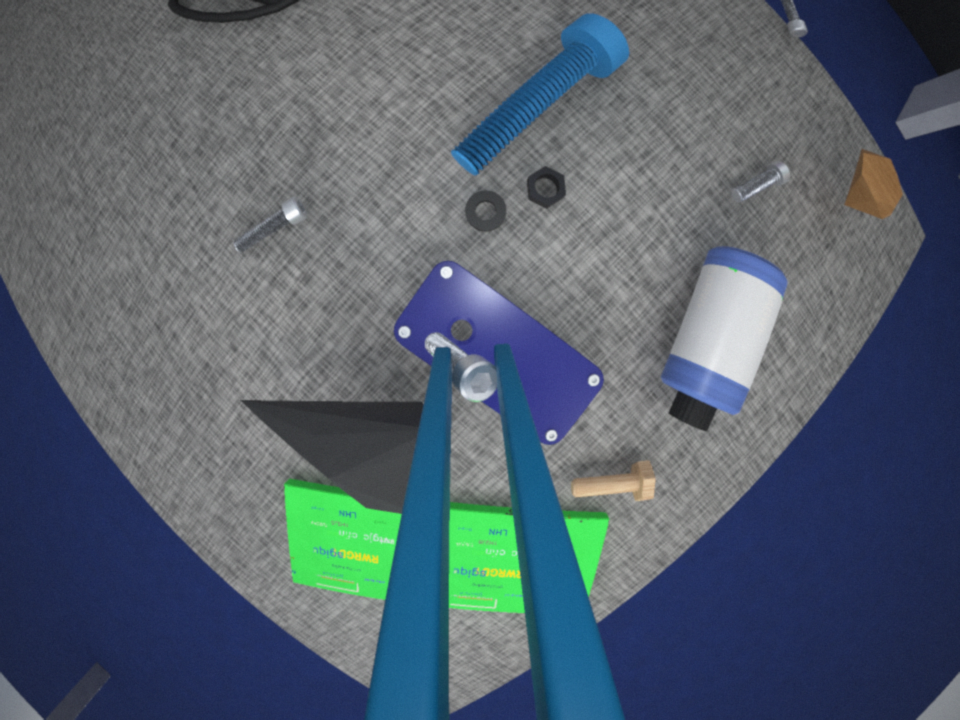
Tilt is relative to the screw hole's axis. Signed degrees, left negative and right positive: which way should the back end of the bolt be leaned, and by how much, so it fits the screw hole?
-25.6°
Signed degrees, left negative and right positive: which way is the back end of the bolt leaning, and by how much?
+25.6°
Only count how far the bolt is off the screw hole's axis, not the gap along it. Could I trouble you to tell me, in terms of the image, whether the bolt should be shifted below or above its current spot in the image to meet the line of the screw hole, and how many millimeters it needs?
Above, 2.4 mm
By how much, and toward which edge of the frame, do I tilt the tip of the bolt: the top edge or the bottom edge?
11.5° toward the bottom edge
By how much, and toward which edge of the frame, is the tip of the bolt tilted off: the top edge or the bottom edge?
11.5° toward the top edge
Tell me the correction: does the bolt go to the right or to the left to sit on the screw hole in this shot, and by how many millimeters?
To the right, 8.6 millimeters
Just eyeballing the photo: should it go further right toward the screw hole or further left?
It should go further right.
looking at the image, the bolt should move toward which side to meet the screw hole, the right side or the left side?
the right side
